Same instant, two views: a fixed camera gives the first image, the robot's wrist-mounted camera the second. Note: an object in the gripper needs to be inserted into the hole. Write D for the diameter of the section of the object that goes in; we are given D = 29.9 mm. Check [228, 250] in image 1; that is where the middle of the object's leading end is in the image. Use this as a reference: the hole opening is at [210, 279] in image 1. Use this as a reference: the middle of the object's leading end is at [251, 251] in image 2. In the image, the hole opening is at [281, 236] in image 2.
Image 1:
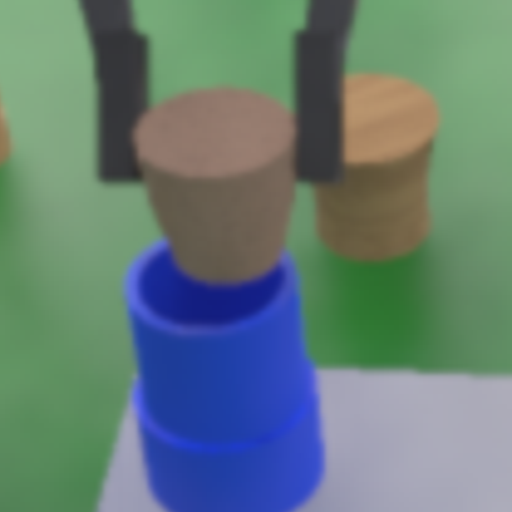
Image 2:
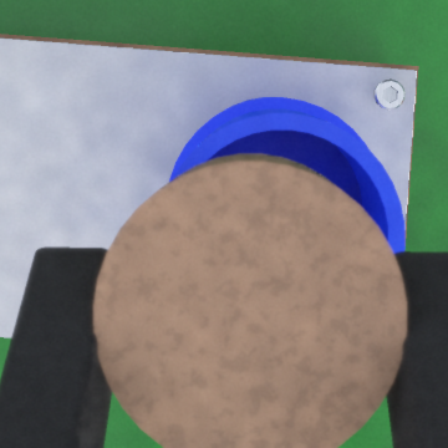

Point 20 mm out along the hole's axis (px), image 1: [200, 203]
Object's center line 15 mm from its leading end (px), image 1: [222, 190]
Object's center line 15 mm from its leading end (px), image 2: [250, 280]
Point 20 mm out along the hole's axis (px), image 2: [287, 265]
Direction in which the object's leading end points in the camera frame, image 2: [0.01, -0.02, 1.00]
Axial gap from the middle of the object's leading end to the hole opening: 7.3 mm
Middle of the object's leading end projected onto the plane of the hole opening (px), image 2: [251, 241]
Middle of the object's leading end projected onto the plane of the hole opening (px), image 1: [232, 277]

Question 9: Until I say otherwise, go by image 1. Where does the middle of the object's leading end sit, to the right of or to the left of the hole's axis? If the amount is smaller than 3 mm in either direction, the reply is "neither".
Right

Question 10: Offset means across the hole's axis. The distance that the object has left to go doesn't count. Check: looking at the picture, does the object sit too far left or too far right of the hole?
Too far right

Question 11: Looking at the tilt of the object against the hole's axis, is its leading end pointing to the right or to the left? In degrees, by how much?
0°

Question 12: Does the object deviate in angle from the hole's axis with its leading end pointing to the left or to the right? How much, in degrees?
0°

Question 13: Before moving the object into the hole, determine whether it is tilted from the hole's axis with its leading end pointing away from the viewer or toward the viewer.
Toward

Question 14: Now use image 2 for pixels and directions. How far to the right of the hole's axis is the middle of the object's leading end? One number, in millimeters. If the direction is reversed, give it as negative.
-4.4
